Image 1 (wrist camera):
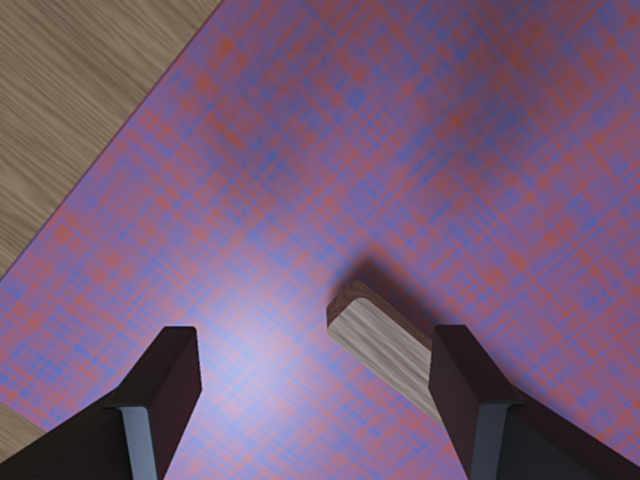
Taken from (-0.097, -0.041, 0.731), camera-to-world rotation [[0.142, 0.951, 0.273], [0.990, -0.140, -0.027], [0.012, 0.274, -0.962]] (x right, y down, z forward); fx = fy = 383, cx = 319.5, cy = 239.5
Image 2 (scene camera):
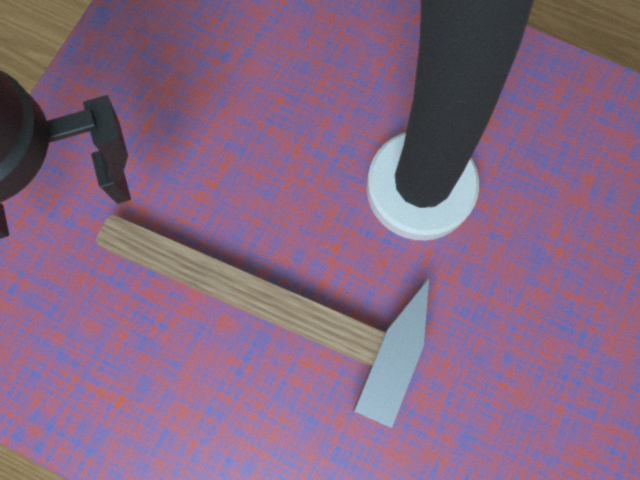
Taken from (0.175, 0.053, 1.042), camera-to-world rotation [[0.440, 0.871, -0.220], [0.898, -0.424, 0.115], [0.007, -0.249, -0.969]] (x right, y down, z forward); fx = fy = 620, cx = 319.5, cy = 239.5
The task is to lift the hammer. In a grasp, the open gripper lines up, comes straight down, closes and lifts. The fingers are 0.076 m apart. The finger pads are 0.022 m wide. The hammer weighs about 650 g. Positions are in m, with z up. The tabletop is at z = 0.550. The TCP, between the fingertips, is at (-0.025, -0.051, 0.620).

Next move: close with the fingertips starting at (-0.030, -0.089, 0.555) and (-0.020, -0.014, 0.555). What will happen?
A finger catches its edge, and pushes it aside.
